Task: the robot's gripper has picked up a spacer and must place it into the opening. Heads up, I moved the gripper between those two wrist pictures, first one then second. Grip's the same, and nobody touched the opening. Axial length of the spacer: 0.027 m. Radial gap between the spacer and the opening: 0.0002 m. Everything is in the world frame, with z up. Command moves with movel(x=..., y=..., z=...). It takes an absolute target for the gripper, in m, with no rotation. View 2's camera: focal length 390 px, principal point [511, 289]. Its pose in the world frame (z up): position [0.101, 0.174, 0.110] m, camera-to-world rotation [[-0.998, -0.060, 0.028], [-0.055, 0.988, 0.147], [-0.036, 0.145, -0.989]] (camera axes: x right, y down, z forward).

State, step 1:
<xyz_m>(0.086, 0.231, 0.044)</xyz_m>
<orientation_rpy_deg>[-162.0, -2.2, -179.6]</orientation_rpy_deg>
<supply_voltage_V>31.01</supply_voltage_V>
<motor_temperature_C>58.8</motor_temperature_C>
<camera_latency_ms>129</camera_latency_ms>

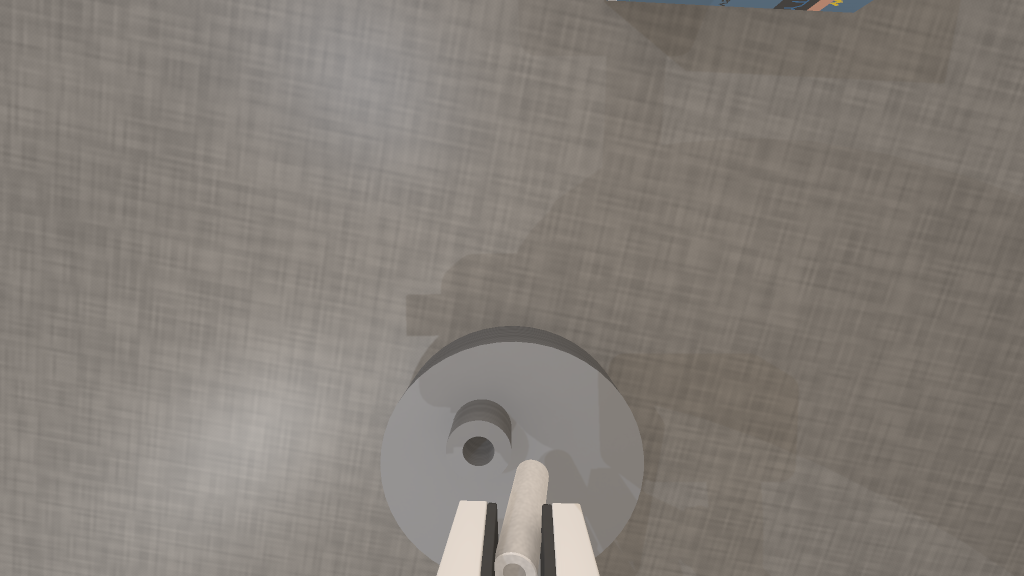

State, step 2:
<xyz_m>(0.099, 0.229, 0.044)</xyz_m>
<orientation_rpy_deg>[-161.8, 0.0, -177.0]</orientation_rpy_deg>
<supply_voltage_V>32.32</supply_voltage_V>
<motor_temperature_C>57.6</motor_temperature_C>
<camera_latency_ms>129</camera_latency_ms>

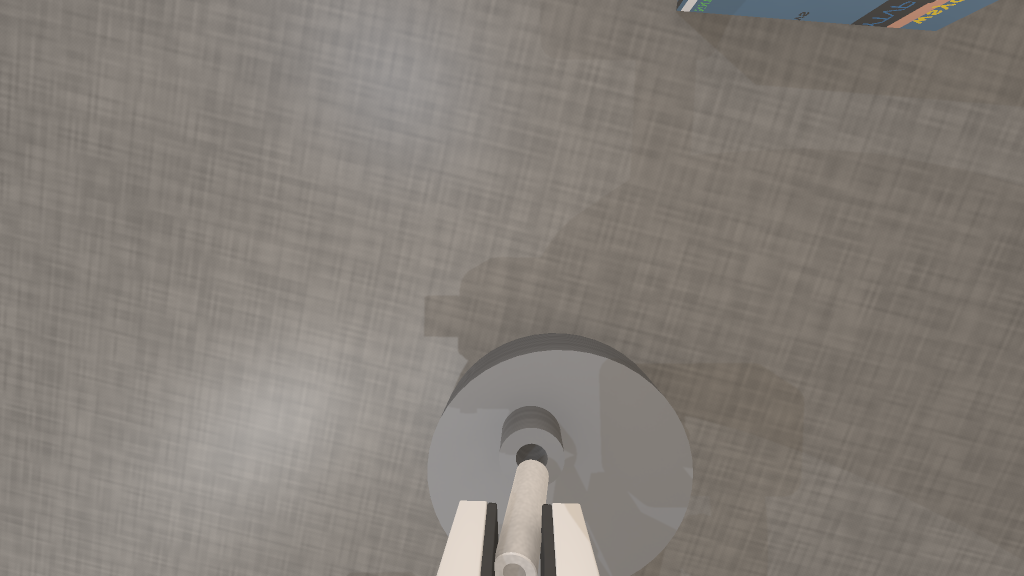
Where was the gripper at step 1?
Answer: (0.086, 0.231, 0.044)
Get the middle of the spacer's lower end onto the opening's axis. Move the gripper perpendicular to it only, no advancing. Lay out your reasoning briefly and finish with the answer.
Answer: Now at (0.099, 0.229, 0.044)
Move by (0.000, 0.001, 0.000)
x: 0.099 + 0.000 = 0.099
y: 0.229 + 0.001 = 0.230
z: 0.044 + 0.000 = 0.044
So: movel(x=0.099, y=0.230, z=0.044)
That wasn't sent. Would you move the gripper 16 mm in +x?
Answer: movel(x=0.115, y=0.229, z=0.044)
